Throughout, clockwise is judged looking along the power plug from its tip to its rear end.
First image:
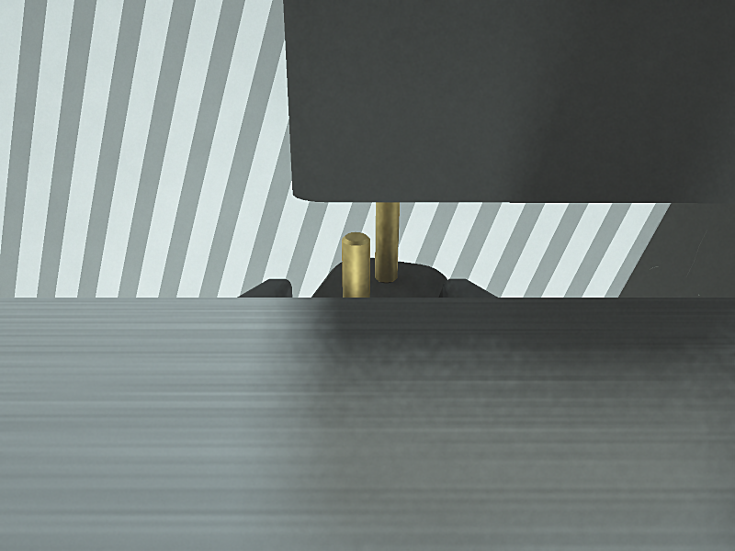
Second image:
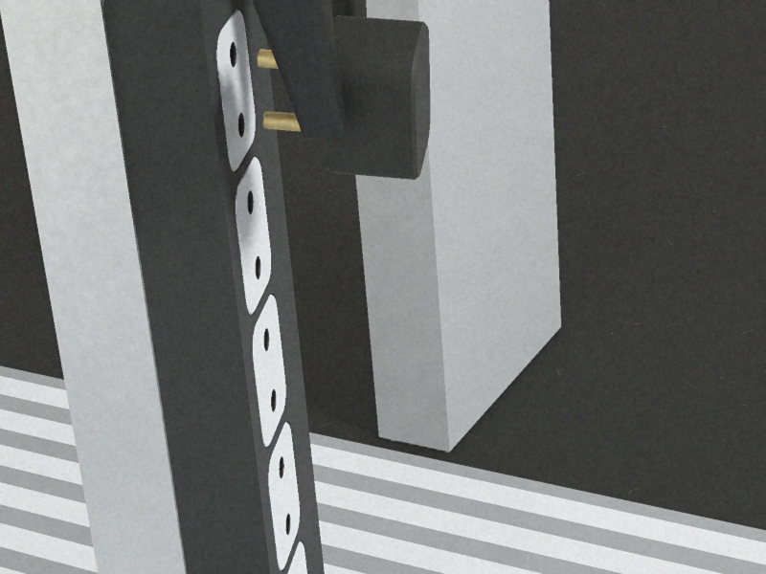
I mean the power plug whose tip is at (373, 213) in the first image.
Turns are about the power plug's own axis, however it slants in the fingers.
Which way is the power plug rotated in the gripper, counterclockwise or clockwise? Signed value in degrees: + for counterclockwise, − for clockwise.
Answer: -16.5
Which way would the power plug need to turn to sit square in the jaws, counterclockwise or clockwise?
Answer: counterclockwise
